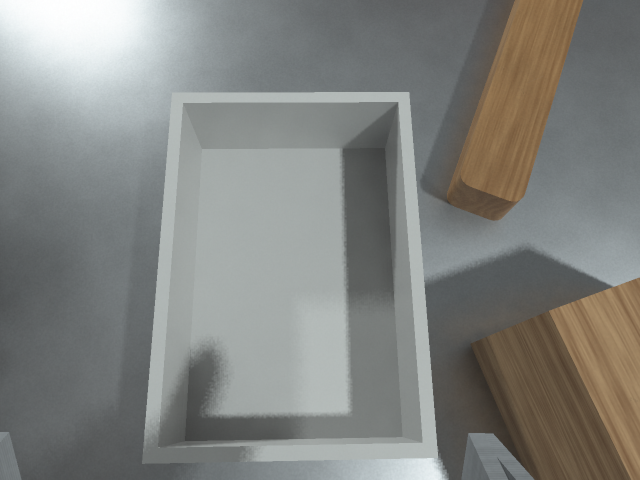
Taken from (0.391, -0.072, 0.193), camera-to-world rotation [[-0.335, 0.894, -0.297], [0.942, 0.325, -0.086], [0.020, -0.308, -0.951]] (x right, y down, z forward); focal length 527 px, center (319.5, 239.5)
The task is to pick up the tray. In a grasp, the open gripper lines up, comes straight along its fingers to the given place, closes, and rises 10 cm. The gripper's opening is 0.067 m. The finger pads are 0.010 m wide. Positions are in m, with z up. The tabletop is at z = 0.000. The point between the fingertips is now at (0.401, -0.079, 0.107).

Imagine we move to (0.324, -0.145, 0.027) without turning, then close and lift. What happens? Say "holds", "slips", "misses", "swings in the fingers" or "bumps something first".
holds

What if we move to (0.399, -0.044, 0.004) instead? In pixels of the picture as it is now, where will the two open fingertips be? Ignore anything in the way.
(279, 462) and (480, 463)

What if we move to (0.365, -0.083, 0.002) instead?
(210, 328) and (396, 329)
